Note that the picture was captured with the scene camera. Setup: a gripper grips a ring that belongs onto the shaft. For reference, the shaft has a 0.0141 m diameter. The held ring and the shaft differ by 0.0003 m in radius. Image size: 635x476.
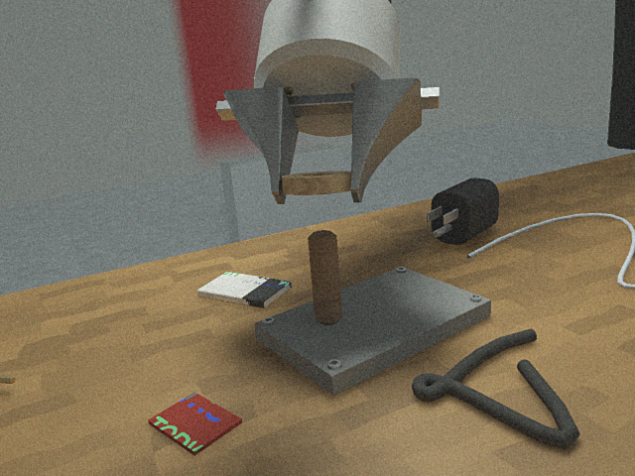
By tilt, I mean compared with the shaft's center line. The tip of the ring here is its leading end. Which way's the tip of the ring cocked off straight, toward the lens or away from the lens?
Toward
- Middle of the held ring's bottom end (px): (318, 190)
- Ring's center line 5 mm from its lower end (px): (317, 180)
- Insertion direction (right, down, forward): [0.08, 0.94, 0.33]
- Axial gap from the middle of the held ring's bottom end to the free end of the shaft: 21.3 mm
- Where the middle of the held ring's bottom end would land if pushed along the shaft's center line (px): (321, 233)
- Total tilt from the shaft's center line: 8°
